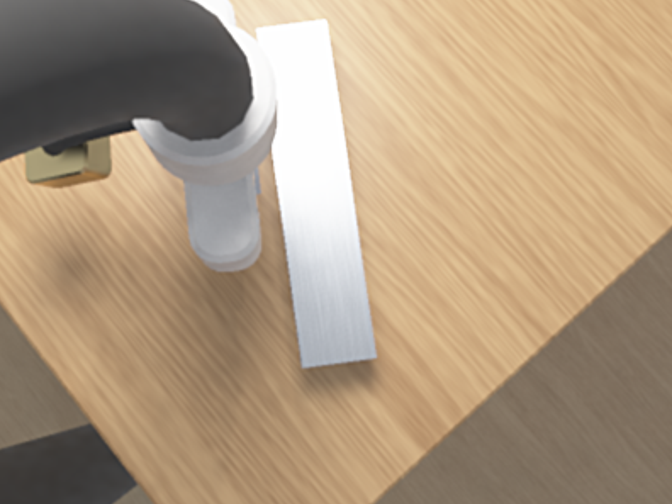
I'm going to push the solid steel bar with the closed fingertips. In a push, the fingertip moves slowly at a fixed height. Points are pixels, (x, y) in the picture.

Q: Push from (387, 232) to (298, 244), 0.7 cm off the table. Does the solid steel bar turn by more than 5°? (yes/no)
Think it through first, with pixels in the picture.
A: In the picture, it goes mostly left.
The center of mass is at (313, 190).
The push's line passes below the center of mass.
Pushing left, below the center of mass, turns it clockwise.
Answer: yes
